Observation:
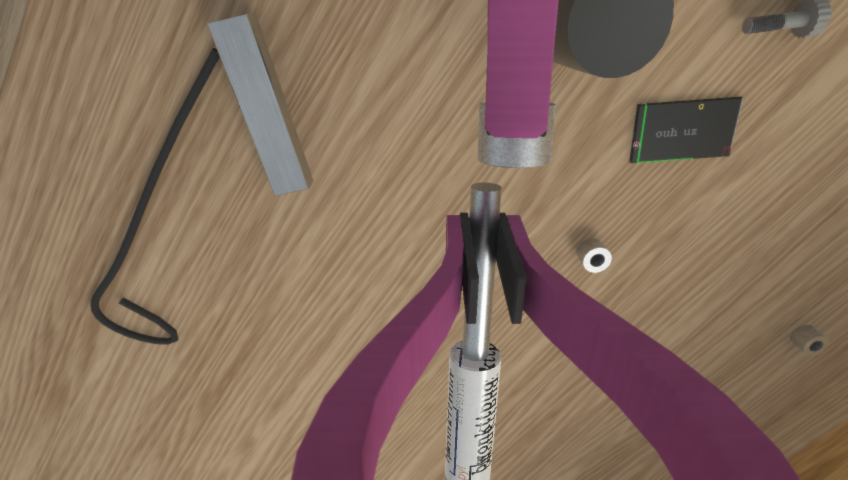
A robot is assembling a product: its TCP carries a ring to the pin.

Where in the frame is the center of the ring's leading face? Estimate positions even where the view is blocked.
x=513, y=160
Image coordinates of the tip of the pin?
x=486, y=187
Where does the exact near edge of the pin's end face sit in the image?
x=485, y=191
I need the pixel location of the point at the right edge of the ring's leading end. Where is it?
x=550, y=161
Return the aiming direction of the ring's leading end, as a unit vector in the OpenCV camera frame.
[0.01, 0.93, 0.36]
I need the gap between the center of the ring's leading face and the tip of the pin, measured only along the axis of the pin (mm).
8.3 mm
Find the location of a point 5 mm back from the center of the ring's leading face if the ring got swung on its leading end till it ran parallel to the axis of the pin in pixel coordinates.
x=515, y=140
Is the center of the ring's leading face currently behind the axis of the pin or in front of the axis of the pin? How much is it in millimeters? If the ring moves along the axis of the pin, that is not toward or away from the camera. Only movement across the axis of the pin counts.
in front, 3.1 mm
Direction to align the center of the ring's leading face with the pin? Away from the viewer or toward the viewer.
away
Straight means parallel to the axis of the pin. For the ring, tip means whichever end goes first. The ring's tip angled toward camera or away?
toward
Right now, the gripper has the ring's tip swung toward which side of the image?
Right
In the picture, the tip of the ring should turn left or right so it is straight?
left
